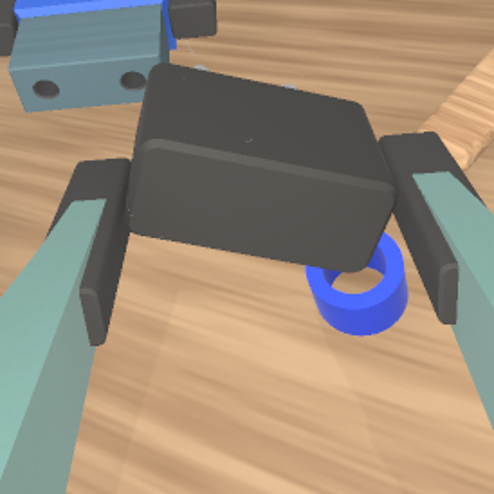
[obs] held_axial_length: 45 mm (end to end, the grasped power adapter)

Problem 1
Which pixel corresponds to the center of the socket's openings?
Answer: [89, 85]
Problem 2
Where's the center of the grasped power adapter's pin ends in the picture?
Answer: [243, 82]
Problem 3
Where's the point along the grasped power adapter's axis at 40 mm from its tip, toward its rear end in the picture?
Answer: [257, 196]
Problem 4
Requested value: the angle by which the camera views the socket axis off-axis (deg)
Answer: 43 degrees
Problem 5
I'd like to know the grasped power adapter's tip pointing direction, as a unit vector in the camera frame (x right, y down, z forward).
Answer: [0.01, -0.52, 0.86]
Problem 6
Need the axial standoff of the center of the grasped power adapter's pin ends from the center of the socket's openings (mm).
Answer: 2 mm
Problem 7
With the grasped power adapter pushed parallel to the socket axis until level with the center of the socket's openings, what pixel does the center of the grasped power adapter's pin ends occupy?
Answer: [243, 74]
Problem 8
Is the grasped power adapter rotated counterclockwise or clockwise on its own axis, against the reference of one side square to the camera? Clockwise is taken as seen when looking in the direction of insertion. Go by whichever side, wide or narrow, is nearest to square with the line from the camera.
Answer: Clockwise
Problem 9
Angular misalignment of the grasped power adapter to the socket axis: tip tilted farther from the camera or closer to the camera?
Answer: Farther
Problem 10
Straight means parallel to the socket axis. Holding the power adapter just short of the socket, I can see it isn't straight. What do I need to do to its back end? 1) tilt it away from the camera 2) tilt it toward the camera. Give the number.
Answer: 1
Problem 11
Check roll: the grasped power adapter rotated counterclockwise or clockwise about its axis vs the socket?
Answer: Clockwise
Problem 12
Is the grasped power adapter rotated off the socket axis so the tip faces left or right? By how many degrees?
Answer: Right, 1 degree
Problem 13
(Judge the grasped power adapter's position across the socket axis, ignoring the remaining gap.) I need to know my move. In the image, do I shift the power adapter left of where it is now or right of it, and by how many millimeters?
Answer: Left of it, 32 mm
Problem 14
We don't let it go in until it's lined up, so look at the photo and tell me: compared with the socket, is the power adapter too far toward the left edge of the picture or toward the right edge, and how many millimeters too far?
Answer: Toward the right edge, 32 mm
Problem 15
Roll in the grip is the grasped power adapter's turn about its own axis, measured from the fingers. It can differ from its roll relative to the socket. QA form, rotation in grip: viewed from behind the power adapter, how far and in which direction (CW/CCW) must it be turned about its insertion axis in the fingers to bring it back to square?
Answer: 19° CCW
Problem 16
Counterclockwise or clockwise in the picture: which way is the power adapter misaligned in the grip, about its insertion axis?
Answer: clockwise
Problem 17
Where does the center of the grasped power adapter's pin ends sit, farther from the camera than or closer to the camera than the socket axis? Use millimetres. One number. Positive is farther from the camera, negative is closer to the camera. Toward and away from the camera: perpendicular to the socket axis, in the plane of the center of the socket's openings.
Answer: -5
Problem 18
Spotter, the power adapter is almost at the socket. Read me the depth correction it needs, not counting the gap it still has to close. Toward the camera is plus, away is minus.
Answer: -5 mm
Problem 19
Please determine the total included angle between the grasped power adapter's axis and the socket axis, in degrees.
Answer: 15 degrees
